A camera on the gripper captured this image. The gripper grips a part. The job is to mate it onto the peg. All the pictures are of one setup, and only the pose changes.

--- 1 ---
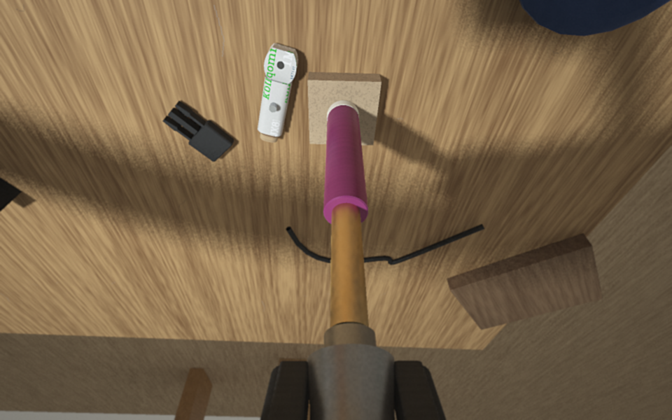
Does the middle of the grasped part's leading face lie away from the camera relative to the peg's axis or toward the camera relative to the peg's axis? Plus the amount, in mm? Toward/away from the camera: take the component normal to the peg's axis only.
0.0 mm

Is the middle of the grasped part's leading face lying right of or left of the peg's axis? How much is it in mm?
0.0 mm

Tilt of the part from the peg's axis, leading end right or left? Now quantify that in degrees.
0°

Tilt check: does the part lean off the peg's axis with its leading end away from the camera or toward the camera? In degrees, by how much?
0°
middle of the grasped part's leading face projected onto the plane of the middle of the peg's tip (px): (349, 330)
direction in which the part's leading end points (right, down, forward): [0.00, -0.70, 0.72]

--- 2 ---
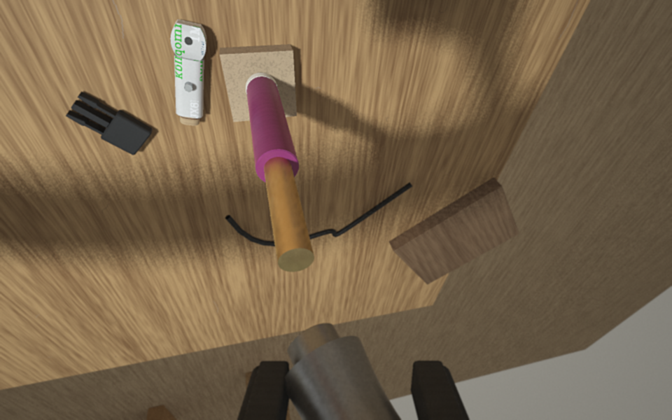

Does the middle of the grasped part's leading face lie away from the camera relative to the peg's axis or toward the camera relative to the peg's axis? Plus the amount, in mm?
away, 11.8 mm

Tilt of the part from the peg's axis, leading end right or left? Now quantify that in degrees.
left, 15°
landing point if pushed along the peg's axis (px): (299, 278)
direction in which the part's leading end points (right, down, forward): [-0.48, -0.61, 0.63]

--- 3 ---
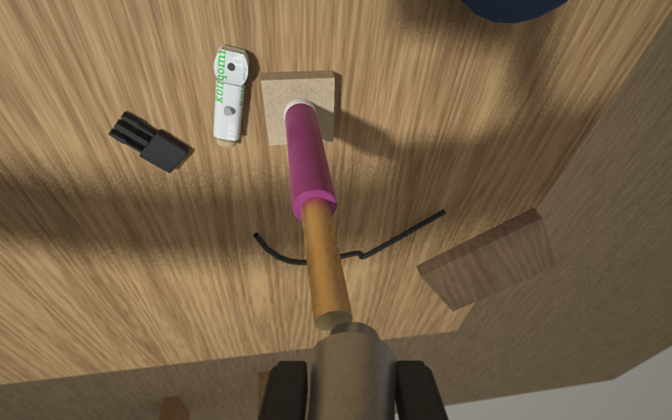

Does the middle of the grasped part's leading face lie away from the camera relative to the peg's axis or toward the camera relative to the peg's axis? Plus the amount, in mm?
away, 6.7 mm

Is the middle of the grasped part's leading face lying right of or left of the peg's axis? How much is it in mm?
right, 6.0 mm

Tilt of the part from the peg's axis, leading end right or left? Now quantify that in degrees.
right, 12°

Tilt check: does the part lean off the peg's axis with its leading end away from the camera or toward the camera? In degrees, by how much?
away, 16°
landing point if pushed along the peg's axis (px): (351, 326)
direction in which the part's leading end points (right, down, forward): [0.09, -0.49, 0.87]

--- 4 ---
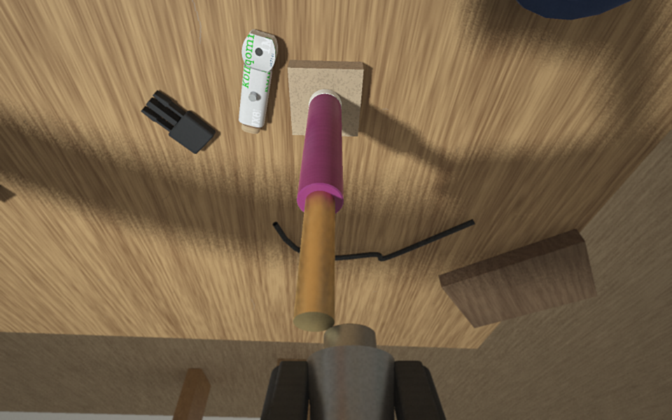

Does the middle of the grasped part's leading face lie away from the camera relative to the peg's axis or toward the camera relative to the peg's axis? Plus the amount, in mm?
away, 7.9 mm

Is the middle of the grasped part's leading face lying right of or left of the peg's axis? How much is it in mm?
right, 12.1 mm

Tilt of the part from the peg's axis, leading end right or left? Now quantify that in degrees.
0°

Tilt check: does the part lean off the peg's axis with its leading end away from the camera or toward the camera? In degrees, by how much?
toward, 2°
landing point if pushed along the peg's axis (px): (349, 333)
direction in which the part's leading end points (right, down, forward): [0.01, -0.72, 0.70]

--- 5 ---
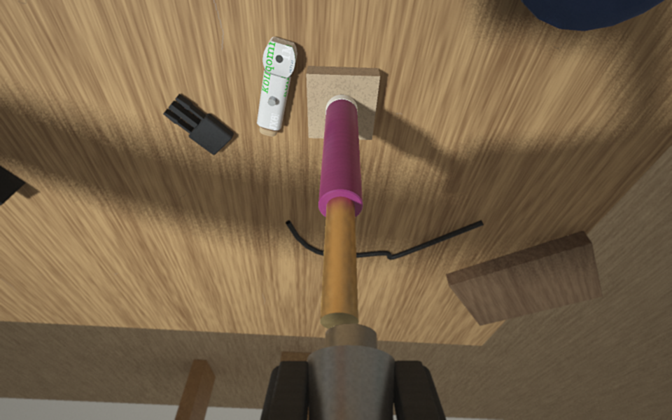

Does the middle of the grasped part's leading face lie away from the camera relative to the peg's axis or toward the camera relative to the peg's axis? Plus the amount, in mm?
0.0 mm

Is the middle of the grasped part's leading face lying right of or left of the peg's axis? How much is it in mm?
right, 4.1 mm

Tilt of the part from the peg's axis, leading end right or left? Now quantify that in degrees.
right, 1°

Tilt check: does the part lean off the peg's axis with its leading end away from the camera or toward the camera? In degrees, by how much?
toward, 1°
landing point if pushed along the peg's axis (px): (350, 321)
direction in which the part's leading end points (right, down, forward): [0.04, -0.72, 0.70]

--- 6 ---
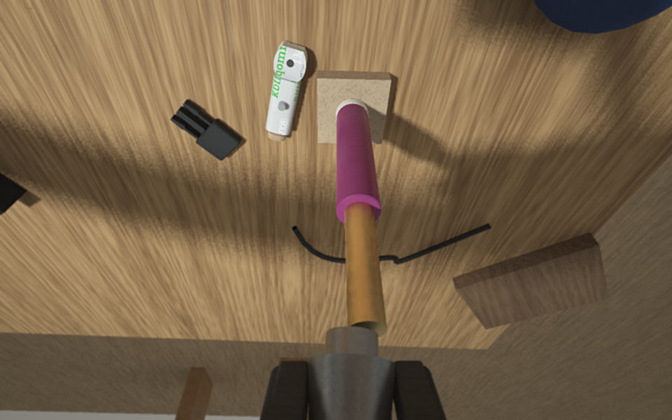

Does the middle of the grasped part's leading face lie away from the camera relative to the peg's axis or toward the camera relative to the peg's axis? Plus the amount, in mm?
toward, 1.6 mm

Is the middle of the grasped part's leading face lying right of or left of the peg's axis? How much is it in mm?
left, 5.3 mm

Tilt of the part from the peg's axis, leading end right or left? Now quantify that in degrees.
right, 4°

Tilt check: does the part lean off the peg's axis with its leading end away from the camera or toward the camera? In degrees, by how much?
toward, 10°
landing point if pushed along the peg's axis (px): (351, 328)
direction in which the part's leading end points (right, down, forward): [0.06, -0.82, 0.58]

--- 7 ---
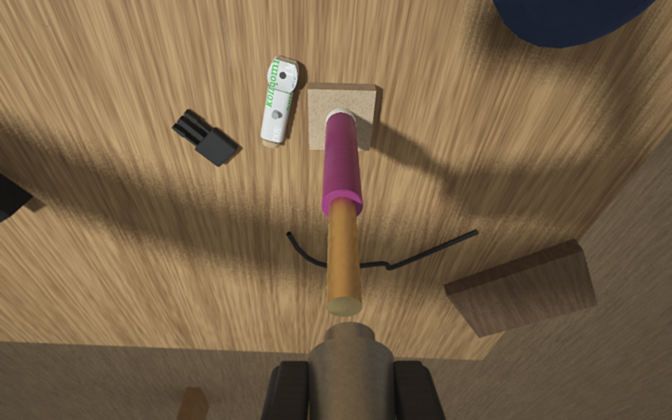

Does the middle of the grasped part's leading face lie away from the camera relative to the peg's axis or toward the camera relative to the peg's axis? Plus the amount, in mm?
0.0 mm

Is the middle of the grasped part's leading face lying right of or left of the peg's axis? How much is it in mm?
right, 1.7 mm

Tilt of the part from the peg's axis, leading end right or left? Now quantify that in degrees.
0°

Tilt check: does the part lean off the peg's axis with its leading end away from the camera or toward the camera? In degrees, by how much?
away, 6°
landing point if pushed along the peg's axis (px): (348, 307)
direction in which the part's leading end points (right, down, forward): [0.01, -0.58, 0.82]

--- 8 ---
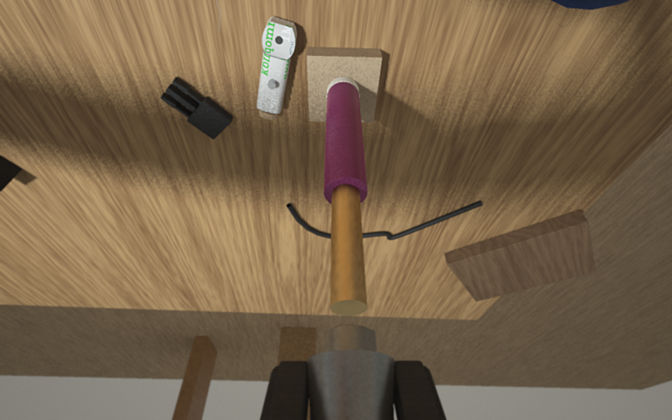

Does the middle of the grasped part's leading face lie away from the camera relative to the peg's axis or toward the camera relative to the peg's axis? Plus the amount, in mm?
toward, 2.5 mm

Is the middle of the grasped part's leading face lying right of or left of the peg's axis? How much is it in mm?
right, 0.1 mm

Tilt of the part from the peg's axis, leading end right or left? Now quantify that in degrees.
0°

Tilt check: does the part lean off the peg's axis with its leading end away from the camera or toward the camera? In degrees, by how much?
toward, 2°
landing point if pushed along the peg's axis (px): (348, 305)
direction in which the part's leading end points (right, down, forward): [0.01, -0.77, 0.64]
